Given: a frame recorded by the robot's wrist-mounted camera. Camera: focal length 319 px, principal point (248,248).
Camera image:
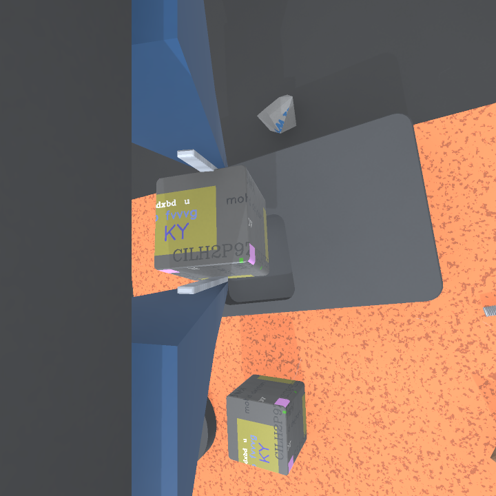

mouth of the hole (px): (250,261)
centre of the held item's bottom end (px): (229,239)
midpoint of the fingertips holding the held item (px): (221,228)
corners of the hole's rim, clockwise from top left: (210,228), (282,211), (296,298), (221,305)
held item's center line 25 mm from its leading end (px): (203,220)
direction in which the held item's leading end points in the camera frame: [0.26, 0.21, 0.94]
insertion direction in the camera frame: [0.45, -0.01, 0.89]
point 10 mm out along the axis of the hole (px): (239,262)
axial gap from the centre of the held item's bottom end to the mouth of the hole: 21 mm
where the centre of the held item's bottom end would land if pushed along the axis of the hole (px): (252,240)
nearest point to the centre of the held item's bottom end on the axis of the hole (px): (226,263)
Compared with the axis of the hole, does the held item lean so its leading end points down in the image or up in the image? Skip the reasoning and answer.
down
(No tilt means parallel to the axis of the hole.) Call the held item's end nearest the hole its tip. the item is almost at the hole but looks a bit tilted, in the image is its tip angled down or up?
its tip is angled down.
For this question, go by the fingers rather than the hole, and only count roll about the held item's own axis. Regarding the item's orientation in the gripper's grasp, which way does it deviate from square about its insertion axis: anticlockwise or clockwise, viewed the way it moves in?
Anticlockwise
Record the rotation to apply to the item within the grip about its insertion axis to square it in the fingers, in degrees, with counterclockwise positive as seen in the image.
-6°
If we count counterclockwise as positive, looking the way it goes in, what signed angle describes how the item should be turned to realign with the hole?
2°
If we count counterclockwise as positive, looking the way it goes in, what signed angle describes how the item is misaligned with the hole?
-2°
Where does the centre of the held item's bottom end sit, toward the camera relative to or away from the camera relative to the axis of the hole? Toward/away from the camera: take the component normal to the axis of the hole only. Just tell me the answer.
toward
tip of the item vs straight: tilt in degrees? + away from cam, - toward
+12°
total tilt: 17 degrees
